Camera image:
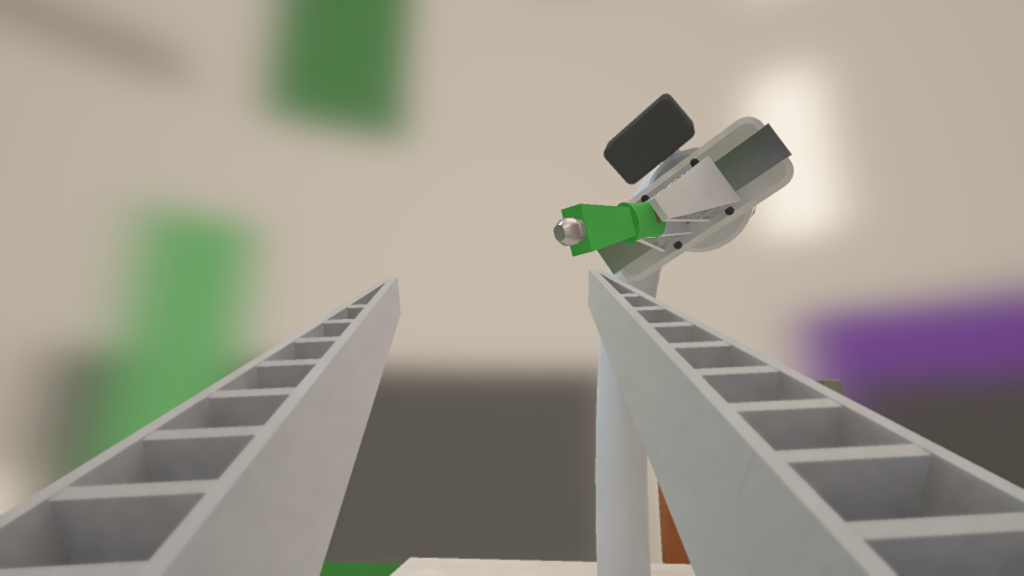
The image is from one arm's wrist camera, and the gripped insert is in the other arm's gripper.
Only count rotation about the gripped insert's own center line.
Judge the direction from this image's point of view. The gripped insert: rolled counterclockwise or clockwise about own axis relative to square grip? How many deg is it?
21° clockwise
